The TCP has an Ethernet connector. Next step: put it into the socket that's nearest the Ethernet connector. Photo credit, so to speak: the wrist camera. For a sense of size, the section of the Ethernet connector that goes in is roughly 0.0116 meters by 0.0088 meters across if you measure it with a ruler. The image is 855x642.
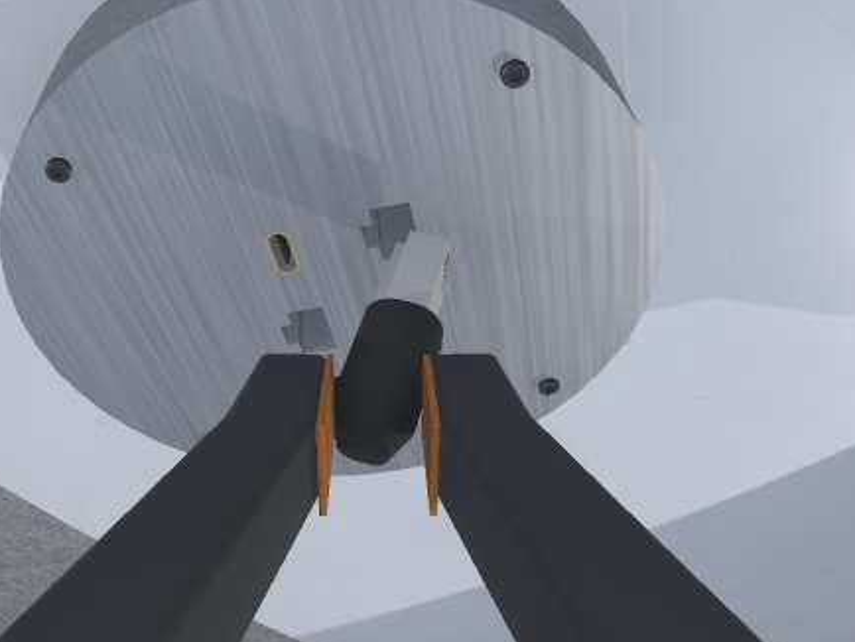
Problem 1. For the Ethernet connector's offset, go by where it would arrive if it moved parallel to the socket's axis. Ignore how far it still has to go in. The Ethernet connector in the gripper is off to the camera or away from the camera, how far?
Away from the camera, 1 mm.
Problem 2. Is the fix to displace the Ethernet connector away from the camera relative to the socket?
No
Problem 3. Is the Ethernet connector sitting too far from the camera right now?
Yes
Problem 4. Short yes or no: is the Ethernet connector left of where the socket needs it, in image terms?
No
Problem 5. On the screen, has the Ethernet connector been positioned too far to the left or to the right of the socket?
It has been positioned too far to the right.
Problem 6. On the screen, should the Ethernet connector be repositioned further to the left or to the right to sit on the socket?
It should be repositioned further to the left.
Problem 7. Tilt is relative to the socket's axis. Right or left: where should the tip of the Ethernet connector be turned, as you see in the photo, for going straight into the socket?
left
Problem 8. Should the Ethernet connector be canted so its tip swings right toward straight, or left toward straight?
Left
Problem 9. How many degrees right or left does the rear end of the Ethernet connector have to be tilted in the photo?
20° right.
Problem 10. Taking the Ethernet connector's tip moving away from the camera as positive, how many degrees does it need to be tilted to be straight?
2°
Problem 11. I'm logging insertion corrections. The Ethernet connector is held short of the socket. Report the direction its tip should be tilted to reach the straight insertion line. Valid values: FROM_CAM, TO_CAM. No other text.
FROM_CAM
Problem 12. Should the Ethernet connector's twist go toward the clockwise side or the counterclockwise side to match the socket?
counterclockwise
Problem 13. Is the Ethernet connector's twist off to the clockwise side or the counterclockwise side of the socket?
clockwise
